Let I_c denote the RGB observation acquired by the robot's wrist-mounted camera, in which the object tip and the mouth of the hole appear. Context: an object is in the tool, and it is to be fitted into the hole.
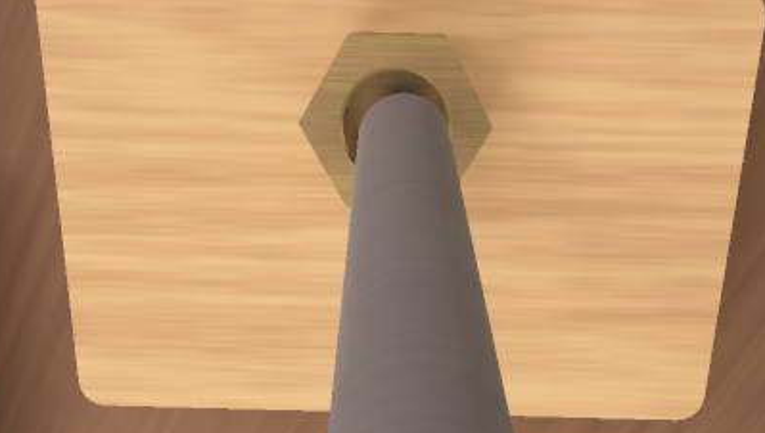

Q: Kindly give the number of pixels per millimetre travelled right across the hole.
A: 6.1
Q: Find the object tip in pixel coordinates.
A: (403, 139)
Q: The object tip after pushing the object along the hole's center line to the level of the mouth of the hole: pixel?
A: (403, 129)
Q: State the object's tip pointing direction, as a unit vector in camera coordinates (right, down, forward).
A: [0.00, -0.49, 0.87]
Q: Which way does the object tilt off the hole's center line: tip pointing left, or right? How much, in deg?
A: Left, 1 degree
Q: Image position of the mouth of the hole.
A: (395, 125)
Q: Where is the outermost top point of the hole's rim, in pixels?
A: (395, 70)
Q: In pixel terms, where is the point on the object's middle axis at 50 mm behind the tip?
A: (410, 268)
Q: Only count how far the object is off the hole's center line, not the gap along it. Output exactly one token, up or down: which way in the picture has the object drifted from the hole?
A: down
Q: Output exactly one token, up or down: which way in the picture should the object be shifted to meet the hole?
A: up
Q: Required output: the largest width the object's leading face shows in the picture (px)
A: 91 px
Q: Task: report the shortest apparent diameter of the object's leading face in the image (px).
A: 89 px
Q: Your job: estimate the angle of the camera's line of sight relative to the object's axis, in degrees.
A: 16 degrees
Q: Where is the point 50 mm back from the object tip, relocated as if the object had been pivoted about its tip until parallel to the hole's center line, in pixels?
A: (402, 209)
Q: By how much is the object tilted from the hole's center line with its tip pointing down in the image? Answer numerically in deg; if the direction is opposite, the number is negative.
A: -7
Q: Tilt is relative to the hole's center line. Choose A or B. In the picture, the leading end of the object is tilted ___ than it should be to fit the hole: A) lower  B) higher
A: B
